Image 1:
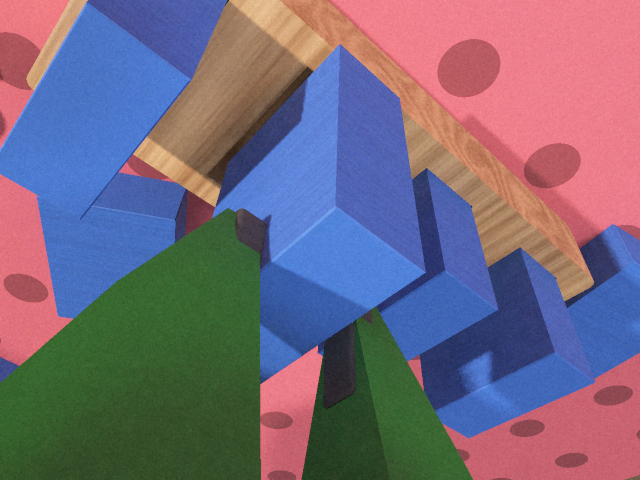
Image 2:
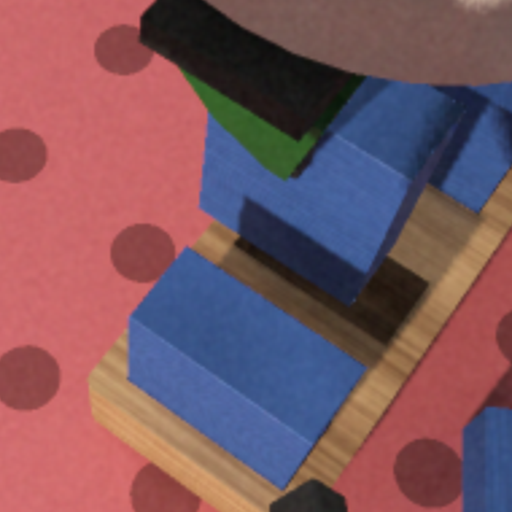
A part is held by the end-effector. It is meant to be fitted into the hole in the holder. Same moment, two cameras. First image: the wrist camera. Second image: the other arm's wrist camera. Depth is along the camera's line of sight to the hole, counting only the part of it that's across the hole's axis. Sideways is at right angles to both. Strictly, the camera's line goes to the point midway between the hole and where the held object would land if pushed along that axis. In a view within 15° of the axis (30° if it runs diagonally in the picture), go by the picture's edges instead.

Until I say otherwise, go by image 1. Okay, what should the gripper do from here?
Move the part 6 mm to the left and 9 mm further from the camera. Then slide it straight in.
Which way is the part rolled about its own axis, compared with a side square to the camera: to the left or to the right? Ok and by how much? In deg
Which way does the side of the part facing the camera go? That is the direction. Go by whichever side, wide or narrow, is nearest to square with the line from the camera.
Right, 36°
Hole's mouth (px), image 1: x=282, y=147
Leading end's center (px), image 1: x=309, y=131
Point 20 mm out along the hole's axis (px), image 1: x=275, y=194
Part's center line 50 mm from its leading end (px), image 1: x=294, y=277
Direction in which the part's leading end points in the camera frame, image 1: [0.04, -0.66, 0.75]
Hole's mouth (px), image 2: x=331, y=263
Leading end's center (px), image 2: x=295, y=227
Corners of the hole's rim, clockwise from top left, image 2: x=279, y=186, x=430, y=282, x=386, y=345, x=233, y=244
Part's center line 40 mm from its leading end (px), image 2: x=323, y=135
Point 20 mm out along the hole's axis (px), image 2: x=348, y=224
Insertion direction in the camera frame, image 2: [0.00, 0.36, 0.93]
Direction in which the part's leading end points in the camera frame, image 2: [0.01, 0.36, 0.93]
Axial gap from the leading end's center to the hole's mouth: 5 mm
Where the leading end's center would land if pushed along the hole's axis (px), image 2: x=291, y=237
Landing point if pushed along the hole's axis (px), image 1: x=310, y=119
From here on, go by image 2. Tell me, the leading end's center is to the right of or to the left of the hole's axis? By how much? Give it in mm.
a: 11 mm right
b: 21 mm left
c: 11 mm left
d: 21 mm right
c
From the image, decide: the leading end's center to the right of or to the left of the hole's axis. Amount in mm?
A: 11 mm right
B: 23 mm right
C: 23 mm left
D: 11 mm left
D
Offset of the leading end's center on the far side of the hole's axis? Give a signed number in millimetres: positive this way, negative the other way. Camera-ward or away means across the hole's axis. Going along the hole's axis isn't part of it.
3
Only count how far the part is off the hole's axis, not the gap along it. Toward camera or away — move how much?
3 mm toward the camera.
